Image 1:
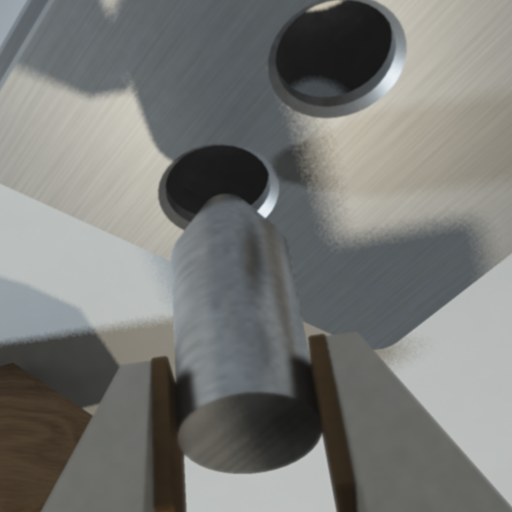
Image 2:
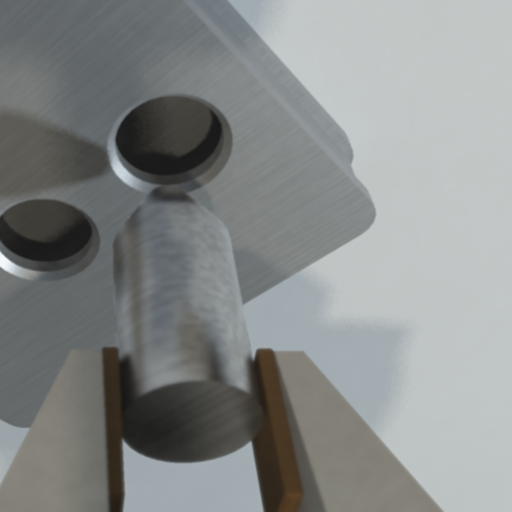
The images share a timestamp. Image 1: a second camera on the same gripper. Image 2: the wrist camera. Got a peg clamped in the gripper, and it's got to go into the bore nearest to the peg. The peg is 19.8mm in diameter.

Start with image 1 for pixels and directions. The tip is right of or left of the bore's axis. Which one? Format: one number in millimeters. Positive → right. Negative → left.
0.8
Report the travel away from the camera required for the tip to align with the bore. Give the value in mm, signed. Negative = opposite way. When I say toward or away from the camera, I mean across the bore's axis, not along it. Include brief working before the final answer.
Image 1: tip at (225, 211), bore at (218, 192)
Image 2: tip at (166, 203), bore at (169, 147)
Let g be the gap along the axis, d the offset away from image 1's camera, and s the offset to the right in image 1
s ≈ 0.8 mm
In image 1 it looks 3.4 mm out along the axis: 0.64 g + 0.77 d = 3.4
In image 2 it looks 9.6 mm out along the axis: 0.6 g - 0.77 d - 0.2 s = 9.6
Solving: g = 10.6 mm, d = -4.4 mm
=> 4.4
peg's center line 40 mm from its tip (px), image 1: (245, 395)
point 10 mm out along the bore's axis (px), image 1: (222, 228)
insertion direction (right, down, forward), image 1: [-0.04, -0.71, 0.70]
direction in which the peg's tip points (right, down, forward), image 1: [-0.04, -0.71, 0.70]
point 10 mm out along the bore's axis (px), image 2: (174, 181)
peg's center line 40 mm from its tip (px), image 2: (186, 385)
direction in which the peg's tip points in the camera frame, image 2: [-0.04, -0.71, 0.70]
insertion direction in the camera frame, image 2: [-0.04, -0.71, 0.70]
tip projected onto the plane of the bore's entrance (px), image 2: (162, 166)
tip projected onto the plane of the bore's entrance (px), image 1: (220, 173)
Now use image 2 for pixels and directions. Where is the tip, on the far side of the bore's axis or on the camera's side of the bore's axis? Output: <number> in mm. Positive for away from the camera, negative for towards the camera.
4.1
